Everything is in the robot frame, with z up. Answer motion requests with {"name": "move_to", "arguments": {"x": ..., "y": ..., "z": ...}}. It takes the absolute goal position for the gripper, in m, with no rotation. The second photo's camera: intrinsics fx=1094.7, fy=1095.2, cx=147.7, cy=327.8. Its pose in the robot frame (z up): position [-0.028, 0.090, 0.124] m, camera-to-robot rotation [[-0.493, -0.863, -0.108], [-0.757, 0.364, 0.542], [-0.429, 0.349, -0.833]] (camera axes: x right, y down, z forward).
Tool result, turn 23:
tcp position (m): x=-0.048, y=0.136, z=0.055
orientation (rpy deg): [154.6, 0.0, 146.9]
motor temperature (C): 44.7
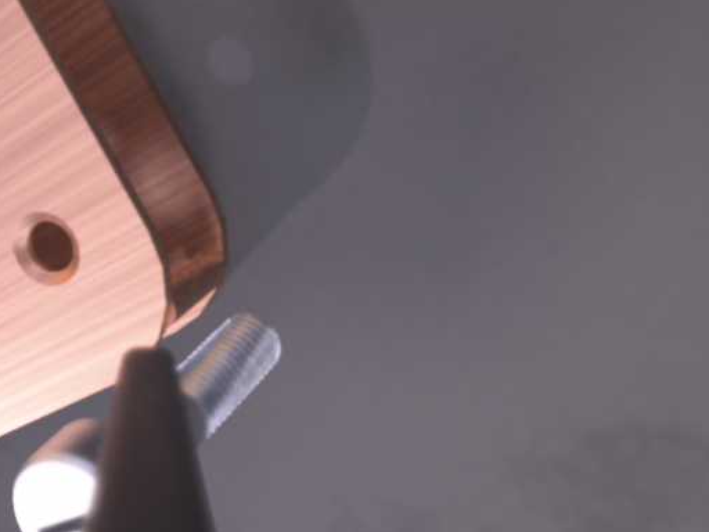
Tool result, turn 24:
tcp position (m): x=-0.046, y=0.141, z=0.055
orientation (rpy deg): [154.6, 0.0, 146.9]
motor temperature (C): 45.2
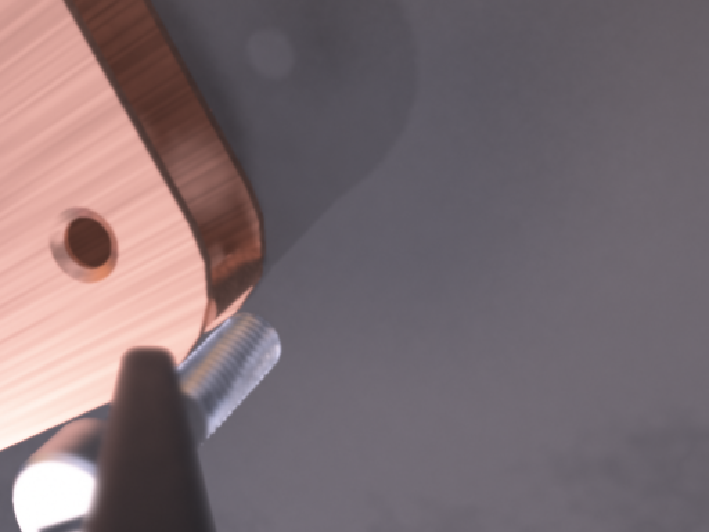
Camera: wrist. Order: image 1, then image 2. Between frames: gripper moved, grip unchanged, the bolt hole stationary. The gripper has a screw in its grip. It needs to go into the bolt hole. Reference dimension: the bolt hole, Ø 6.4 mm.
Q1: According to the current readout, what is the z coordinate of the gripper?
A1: 0.055 m
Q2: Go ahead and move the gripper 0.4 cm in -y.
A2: {"name": "move_to", "arguments": {"x": -0.046, "y": 0.137, "z": 0.055}}
